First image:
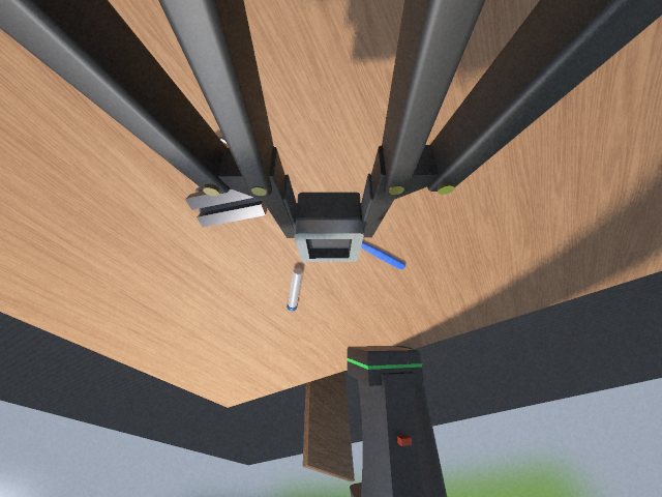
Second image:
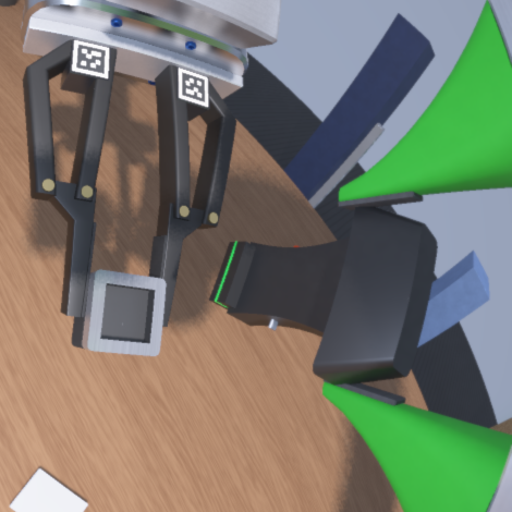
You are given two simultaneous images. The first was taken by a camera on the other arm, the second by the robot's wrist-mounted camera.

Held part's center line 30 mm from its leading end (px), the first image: (388, 460)
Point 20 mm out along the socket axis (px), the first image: (328, 290)
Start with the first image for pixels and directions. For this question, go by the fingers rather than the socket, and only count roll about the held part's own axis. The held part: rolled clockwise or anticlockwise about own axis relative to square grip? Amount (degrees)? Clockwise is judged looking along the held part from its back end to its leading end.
Clockwise, 19 degrees
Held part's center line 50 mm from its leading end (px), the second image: (376, 295)
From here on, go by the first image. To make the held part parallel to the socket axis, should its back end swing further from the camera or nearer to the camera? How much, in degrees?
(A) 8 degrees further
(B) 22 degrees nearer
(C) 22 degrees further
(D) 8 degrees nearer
D
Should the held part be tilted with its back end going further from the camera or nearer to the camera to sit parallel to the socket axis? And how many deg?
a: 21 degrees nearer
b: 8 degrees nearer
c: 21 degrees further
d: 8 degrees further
b
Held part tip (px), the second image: (239, 283)
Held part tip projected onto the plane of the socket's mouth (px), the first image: (369, 239)
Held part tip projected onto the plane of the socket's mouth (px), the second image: (171, 293)
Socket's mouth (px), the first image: (329, 249)
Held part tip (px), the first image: (380, 348)
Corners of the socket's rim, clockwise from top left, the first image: (305, 239), (352, 238), (349, 258), (309, 258)
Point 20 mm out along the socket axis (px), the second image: (152, 312)
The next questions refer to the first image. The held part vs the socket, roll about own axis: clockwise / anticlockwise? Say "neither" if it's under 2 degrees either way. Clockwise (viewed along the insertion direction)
Clockwise
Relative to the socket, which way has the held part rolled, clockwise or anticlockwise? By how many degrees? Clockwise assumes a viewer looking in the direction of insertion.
Clockwise, 16 degrees
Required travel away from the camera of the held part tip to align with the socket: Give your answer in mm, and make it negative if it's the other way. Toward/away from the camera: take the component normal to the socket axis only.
+8.4
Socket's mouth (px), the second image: (128, 313)
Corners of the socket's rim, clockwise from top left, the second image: (106, 283), (155, 289), (150, 343), (100, 338)
